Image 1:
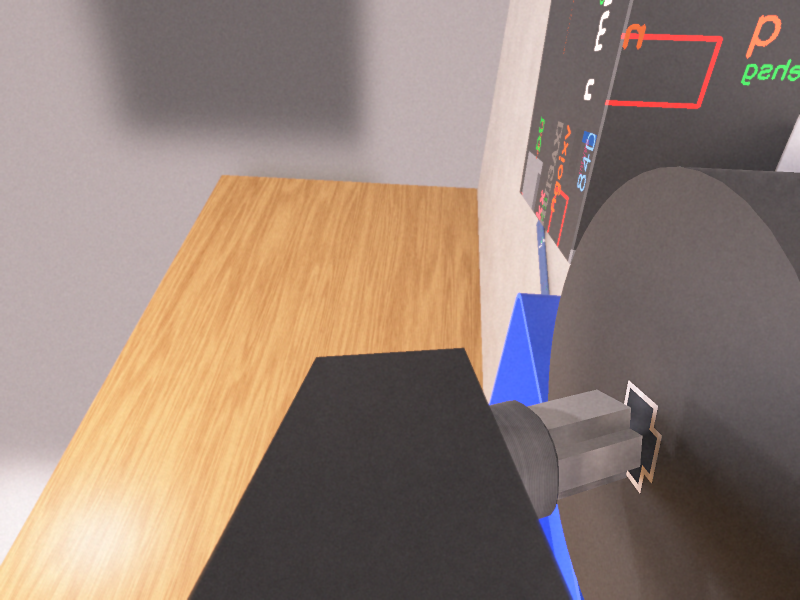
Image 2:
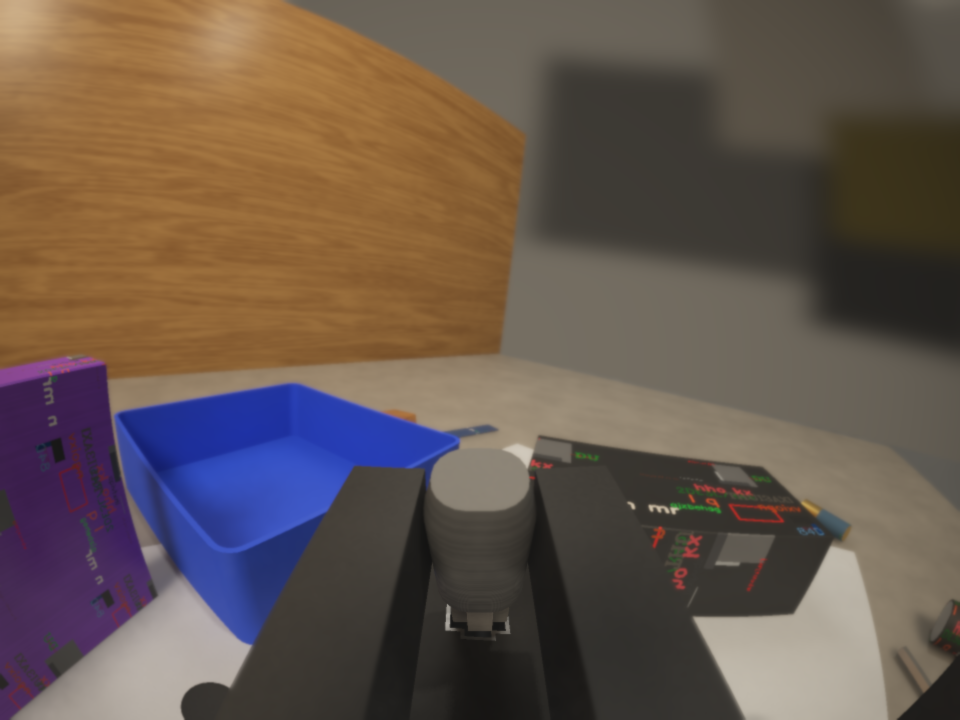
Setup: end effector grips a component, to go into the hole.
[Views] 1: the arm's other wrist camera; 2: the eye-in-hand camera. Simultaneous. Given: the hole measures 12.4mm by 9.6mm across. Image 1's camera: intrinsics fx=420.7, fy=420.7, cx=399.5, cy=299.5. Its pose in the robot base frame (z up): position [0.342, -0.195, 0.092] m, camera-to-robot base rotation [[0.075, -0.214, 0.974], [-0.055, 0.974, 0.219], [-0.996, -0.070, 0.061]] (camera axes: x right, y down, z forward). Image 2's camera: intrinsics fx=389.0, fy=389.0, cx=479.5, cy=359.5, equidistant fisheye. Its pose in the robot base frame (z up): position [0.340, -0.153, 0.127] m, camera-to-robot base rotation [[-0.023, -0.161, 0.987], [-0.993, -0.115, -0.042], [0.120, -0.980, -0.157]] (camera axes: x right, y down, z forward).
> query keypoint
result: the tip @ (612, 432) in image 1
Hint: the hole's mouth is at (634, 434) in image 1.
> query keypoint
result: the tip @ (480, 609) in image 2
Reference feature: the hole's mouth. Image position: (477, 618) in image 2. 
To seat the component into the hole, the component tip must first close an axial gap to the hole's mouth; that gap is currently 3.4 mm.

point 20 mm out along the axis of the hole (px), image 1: (503, 423)
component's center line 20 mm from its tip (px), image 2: (480, 570)
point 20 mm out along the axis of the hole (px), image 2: (489, 553)
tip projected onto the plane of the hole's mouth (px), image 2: (478, 618)
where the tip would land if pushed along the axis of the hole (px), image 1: (634, 434)
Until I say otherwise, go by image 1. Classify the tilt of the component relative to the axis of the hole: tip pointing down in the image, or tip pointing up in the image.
up
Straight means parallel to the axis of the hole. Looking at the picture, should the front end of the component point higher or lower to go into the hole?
lower
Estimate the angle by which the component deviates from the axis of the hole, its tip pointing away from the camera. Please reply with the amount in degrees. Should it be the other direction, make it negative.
17.1
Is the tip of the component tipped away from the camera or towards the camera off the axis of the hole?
away
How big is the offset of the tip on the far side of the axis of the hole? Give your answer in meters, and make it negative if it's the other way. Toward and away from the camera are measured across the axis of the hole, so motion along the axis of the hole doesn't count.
0.000
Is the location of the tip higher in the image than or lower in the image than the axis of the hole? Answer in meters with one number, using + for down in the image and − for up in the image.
0.000
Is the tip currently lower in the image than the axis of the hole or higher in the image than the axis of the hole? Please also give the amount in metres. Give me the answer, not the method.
0.000 m
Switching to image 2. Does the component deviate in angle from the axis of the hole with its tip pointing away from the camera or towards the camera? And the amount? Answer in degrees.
23.3° away
